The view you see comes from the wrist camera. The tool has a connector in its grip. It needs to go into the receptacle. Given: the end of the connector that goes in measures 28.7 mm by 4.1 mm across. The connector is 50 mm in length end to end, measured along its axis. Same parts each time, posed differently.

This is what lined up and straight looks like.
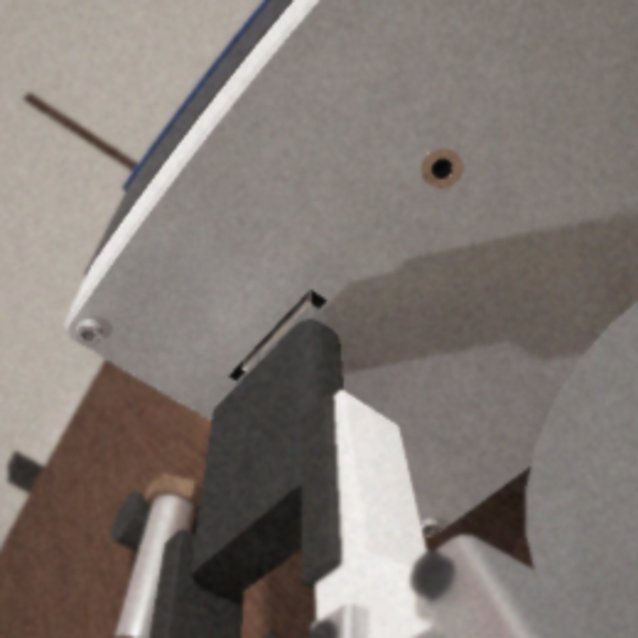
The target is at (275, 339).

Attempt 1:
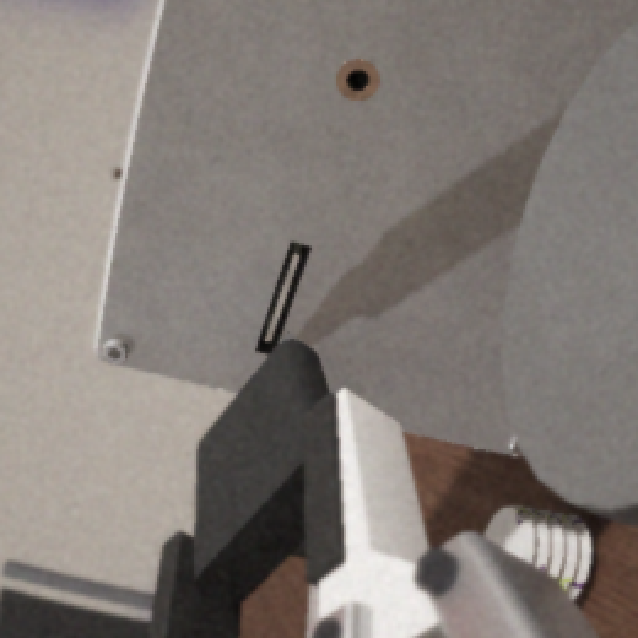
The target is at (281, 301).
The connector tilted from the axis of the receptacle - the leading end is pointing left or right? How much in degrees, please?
5 degrees left
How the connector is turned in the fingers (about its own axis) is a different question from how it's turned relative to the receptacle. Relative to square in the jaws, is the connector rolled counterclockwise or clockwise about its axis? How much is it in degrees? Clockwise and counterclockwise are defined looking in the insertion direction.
0 degrees
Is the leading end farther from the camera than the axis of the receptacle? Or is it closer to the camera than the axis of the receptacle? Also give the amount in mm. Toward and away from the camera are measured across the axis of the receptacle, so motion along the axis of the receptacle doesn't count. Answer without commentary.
14.4 mm farther
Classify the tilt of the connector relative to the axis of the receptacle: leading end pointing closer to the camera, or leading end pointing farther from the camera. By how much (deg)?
12 degrees farther

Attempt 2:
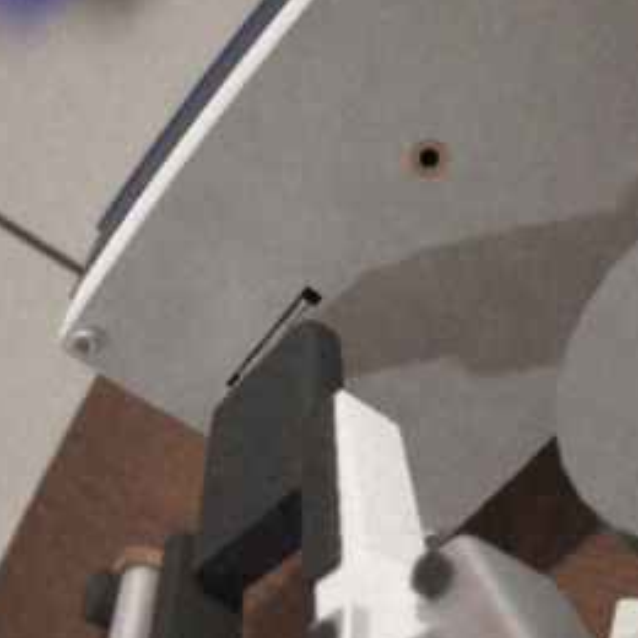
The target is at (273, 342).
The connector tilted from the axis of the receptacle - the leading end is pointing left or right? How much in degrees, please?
7 degrees right
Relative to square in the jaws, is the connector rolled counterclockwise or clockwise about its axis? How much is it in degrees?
0 degrees
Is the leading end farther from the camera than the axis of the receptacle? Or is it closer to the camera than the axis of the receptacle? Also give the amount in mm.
0.0 mm
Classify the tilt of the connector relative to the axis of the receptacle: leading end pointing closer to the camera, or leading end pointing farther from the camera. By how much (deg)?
7 degrees closer

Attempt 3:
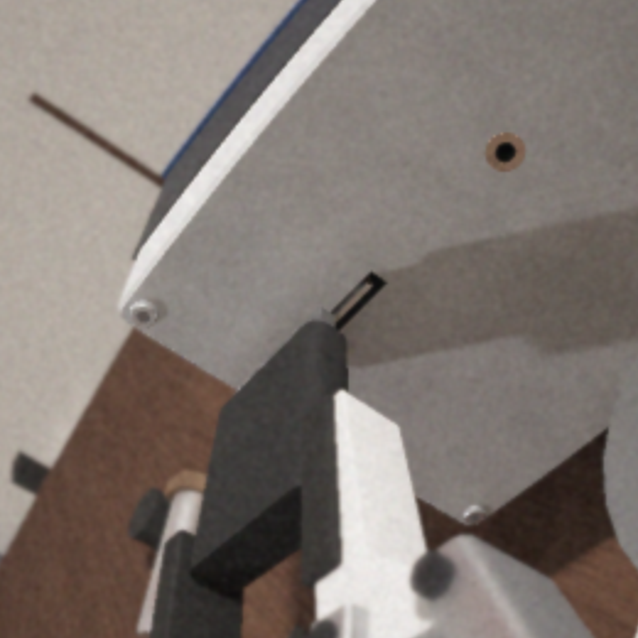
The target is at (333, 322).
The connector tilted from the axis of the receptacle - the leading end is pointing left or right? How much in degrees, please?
2 degrees right
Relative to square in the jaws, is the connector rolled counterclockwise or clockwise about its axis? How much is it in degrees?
0 degrees
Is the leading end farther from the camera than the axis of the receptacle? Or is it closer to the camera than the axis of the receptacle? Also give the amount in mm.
3.2 mm farther
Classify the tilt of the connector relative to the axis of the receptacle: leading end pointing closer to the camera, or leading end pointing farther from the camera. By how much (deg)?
0 degrees

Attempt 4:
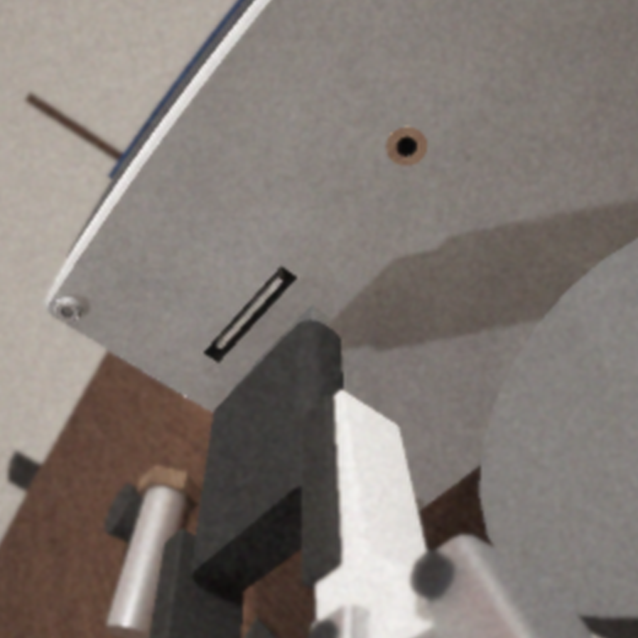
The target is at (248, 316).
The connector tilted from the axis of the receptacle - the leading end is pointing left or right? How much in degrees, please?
0 degrees
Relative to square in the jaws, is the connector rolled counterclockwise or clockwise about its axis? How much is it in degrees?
0 degrees
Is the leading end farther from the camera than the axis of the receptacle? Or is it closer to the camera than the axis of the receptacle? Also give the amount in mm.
1.5 mm farther
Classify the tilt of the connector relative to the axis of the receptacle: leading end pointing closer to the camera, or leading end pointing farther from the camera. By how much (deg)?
0 degrees

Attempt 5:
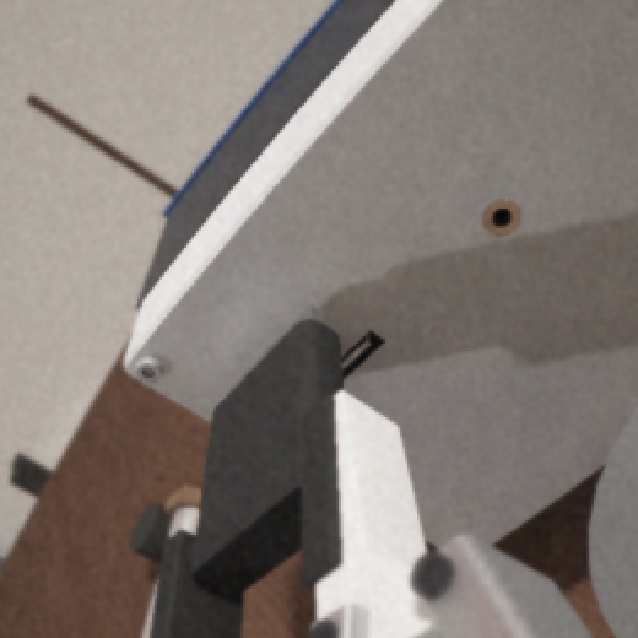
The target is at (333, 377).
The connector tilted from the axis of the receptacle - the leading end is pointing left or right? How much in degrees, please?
0 degrees
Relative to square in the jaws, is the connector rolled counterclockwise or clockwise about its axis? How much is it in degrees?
0 degrees
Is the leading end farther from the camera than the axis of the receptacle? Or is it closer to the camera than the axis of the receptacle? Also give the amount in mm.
9.2 mm closer
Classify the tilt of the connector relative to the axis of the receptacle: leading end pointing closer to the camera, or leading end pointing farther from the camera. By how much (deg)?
0 degrees

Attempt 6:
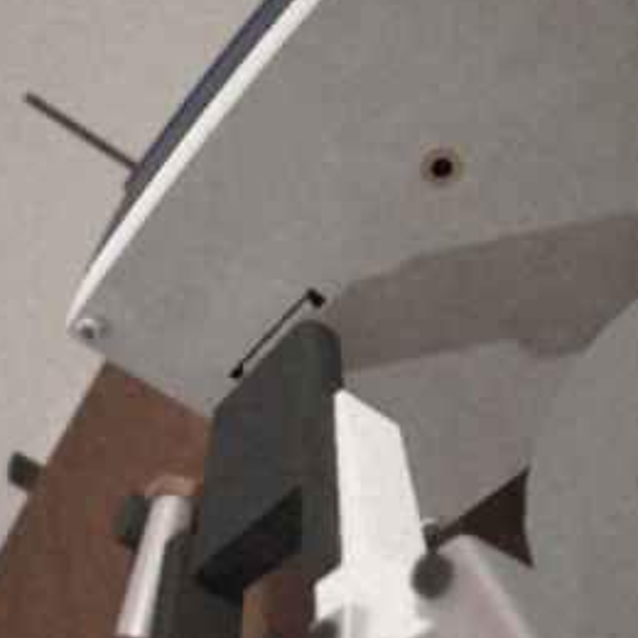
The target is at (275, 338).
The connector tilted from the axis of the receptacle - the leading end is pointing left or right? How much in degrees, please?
0 degrees
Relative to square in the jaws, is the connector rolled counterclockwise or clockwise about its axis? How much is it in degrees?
0 degrees
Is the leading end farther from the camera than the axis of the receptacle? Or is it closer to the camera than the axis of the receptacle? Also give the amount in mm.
0.0 mm
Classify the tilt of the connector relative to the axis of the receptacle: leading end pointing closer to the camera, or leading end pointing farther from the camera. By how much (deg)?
0 degrees

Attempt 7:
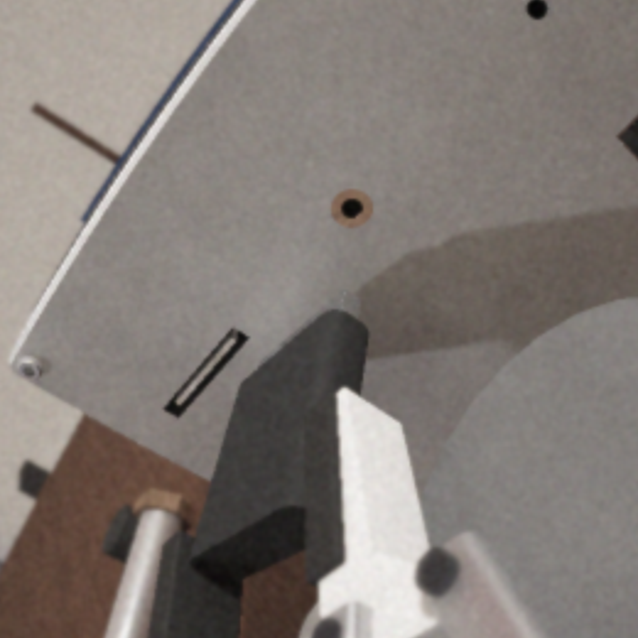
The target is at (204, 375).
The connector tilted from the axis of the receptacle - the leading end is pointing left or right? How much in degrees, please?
8 degrees right
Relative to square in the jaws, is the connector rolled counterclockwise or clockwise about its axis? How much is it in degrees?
1 degree counterclockwise
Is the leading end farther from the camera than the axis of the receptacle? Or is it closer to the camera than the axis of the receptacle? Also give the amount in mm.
17.7 mm closer
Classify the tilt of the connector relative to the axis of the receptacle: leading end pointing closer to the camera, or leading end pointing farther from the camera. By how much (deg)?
10 degrees closer
